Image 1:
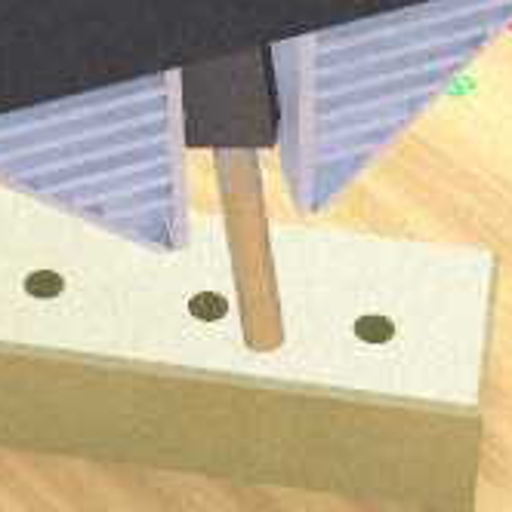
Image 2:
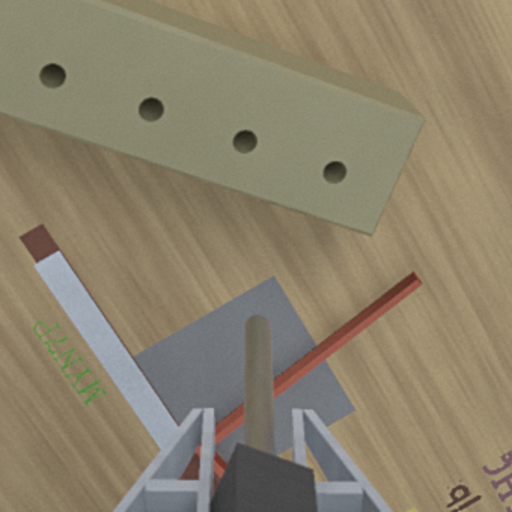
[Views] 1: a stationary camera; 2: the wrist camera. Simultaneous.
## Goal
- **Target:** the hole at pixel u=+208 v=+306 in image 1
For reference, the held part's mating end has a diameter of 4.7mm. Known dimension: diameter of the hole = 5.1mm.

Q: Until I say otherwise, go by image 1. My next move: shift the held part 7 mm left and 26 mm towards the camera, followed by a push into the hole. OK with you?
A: Not yet. That move goes the wrong way. Swing the held part's back end 8 deg right and 3 deg away from the camera, pivoting on its tip. Shift the held part 7 mm left and 26 mm away from the camera. Then slide it straight in.
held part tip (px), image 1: (264, 336)
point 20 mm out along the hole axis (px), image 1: (213, 185)
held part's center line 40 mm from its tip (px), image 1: (223, 80)
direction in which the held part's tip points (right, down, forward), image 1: [0.13, 0.80, 0.58]
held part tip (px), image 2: (257, 326)
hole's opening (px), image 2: (245, 141)
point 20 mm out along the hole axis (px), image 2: (261, 185)
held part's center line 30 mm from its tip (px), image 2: (260, 456)
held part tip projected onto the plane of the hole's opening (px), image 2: (240, 262)
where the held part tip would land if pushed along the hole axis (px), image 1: (256, 470)

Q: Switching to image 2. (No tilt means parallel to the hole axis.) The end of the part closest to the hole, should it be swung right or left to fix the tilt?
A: It should be swung left.

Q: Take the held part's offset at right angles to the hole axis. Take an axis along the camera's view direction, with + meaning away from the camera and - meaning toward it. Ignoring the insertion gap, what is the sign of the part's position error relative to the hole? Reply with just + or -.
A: +

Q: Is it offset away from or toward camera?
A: Away
